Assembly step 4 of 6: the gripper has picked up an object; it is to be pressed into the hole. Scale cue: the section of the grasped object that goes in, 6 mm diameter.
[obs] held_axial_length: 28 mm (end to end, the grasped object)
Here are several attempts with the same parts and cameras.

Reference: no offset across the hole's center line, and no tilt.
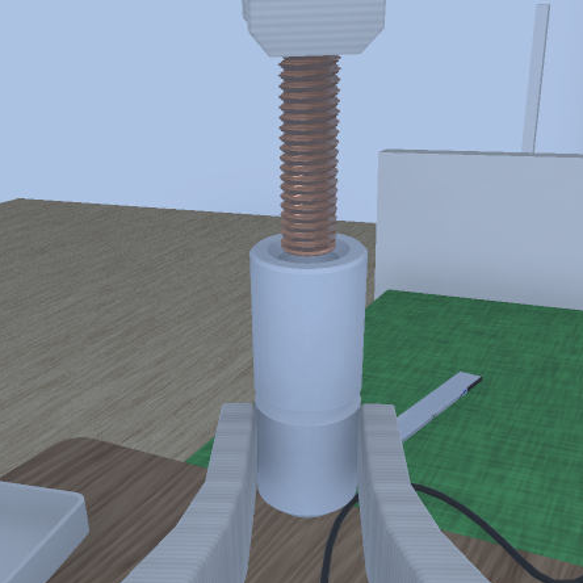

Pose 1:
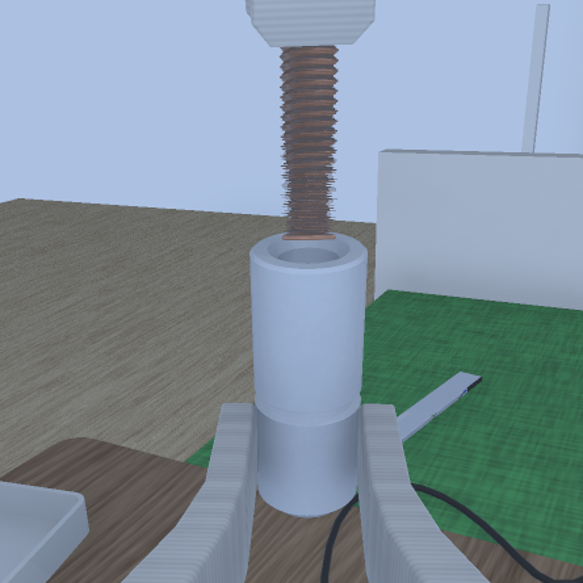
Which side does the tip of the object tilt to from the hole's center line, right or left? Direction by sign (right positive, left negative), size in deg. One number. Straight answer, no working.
0
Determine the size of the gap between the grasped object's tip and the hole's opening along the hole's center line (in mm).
1.0 mm

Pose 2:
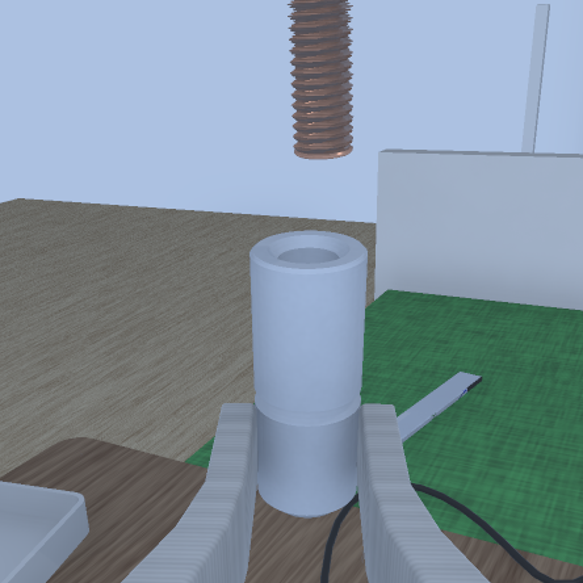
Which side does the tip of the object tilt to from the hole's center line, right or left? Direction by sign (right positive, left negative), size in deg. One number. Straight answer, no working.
+2
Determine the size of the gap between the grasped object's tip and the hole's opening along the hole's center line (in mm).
10.1 mm

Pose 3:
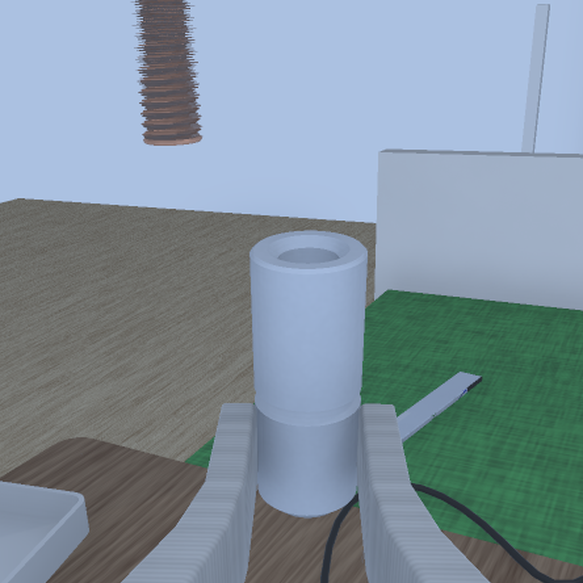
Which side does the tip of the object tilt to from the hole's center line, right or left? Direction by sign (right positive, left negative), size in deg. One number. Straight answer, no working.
0
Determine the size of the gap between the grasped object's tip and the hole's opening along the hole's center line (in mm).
11.6 mm
